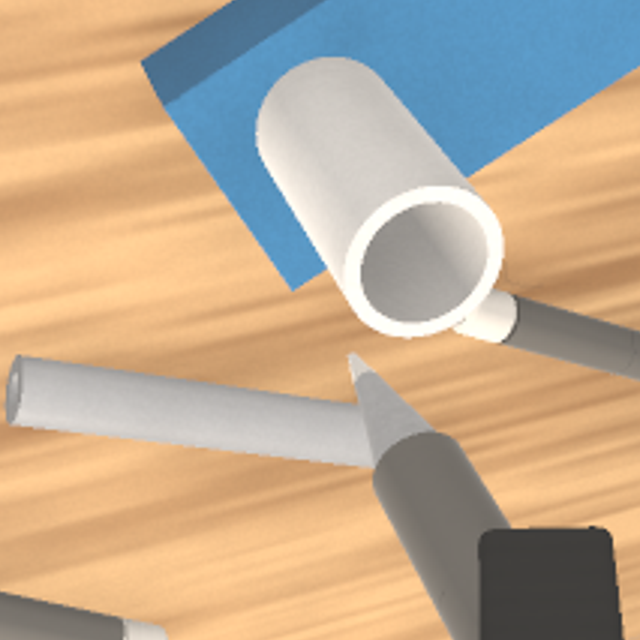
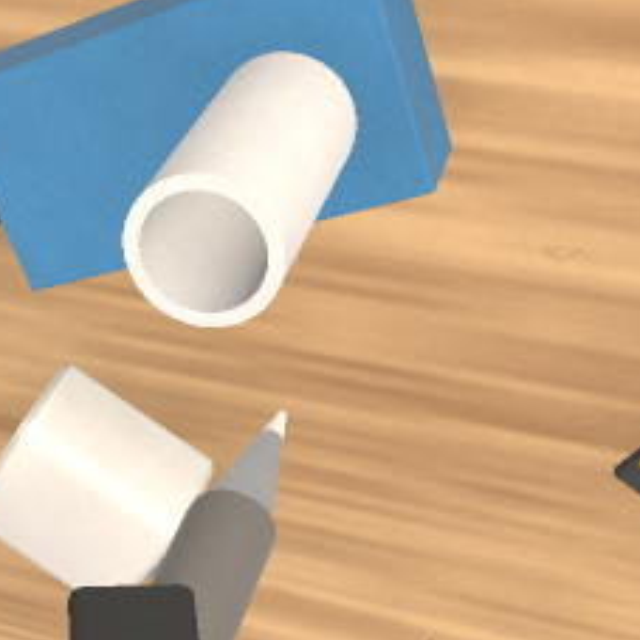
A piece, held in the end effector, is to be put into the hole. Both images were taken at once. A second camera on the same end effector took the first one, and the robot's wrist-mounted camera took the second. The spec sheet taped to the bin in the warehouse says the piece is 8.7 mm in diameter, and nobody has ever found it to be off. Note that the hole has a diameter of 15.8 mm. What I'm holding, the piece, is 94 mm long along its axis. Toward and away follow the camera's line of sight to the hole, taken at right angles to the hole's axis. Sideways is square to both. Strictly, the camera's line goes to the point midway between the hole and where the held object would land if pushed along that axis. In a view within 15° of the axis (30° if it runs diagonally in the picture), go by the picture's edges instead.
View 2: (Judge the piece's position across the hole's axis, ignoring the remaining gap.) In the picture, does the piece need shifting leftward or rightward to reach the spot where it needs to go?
It needs shifting leftward.

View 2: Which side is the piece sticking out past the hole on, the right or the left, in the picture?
right

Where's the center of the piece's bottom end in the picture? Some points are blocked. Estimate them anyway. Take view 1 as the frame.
[351, 356]

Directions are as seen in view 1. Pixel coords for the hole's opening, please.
[425, 264]

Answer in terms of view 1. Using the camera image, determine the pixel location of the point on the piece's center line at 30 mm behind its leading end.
[462, 546]

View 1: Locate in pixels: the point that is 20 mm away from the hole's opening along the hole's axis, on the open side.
[490, 355]

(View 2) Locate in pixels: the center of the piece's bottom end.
[282, 414]

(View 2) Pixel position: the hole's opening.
[202, 253]

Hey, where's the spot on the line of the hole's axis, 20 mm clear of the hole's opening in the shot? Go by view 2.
[147, 339]

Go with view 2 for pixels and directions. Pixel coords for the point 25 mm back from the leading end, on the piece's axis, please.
[213, 564]

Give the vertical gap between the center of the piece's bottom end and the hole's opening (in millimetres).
21.4 mm

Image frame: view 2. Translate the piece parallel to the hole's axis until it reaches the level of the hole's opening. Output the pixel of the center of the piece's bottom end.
[327, 313]

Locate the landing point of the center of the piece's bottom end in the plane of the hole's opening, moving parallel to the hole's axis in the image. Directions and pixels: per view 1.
[292, 254]

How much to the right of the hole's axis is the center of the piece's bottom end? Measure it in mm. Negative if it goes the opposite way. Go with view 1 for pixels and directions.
-11.9
